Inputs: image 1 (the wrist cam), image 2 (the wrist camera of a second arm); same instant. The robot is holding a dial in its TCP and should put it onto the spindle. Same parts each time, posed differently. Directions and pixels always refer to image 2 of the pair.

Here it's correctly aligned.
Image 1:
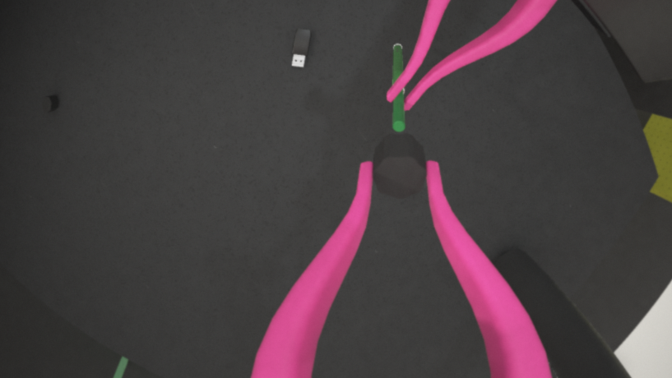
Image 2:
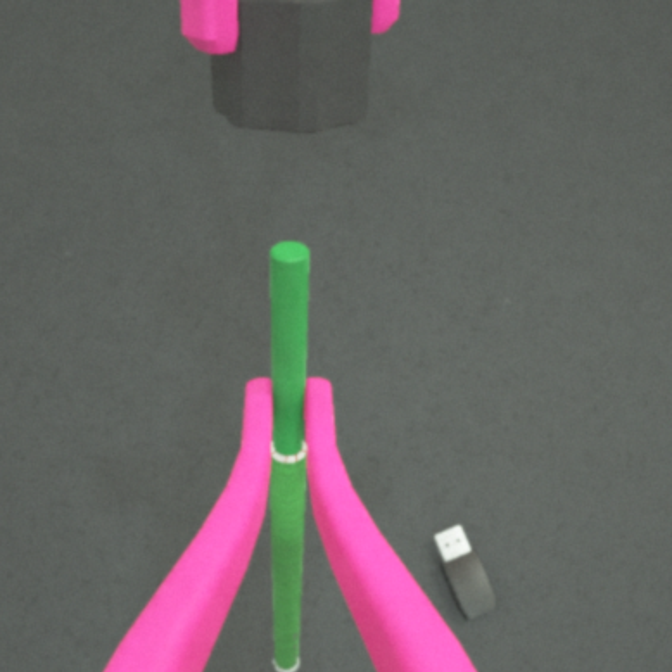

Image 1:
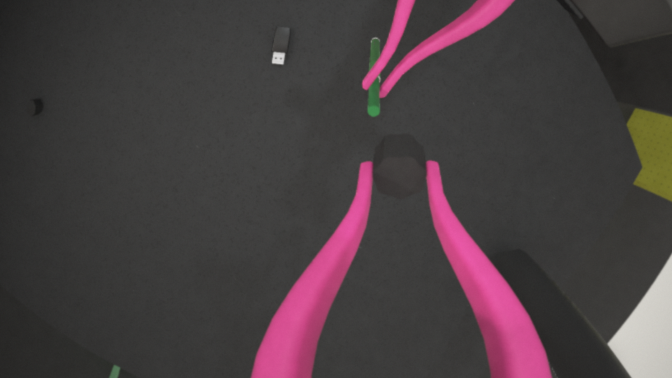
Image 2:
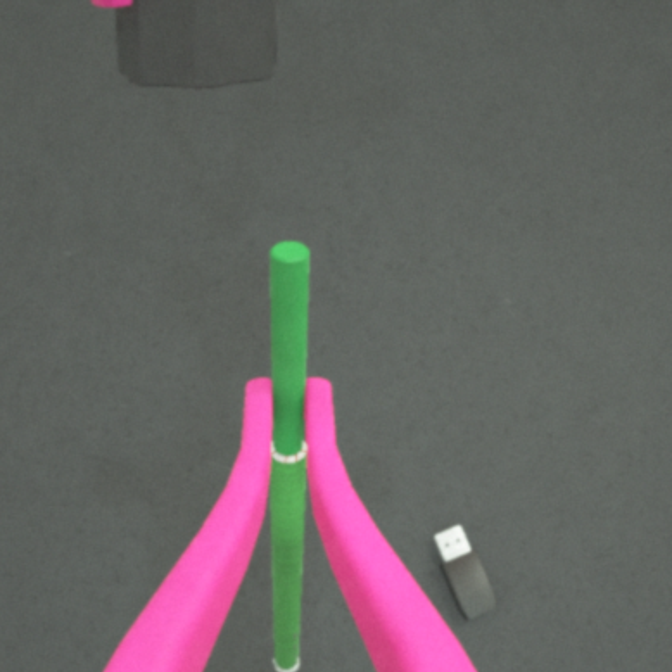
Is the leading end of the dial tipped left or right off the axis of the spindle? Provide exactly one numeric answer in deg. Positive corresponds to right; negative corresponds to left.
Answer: -2
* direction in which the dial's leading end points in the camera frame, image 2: [-0.05, 0.70, 0.71]
